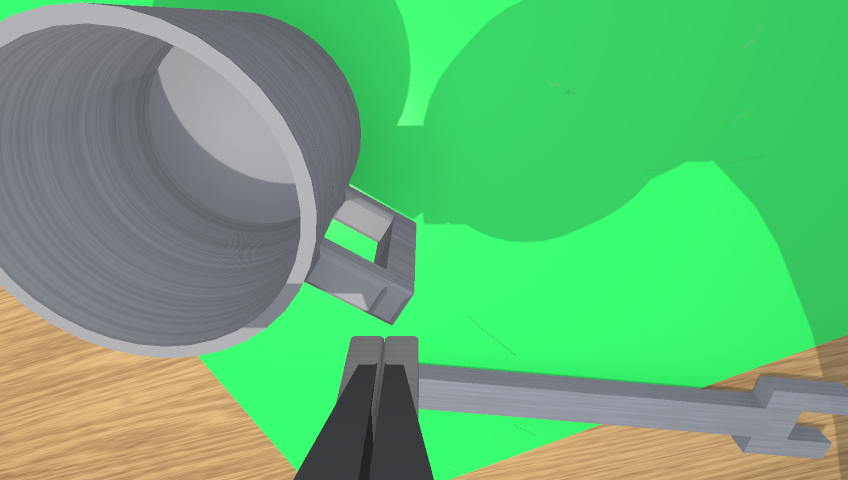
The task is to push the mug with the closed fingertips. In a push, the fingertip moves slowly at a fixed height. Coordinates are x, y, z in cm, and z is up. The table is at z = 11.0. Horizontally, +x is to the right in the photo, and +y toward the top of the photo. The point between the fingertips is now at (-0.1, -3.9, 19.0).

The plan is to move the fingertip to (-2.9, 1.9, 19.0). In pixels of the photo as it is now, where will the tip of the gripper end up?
(246, 140)

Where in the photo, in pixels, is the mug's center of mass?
(235, 162)

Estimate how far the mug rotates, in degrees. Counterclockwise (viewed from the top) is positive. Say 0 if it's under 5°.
37

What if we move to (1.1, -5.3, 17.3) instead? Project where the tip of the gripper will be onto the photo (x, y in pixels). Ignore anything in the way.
(429, 360)

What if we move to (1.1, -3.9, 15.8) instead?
(429, 298)

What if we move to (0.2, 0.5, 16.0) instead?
(399, 166)

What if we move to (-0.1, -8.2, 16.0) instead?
(395, 403)

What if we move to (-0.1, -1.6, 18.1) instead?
(385, 266)

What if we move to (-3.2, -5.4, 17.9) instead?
(284, 377)

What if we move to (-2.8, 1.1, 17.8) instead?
(270, 163)

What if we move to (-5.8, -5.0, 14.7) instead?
(231, 306)
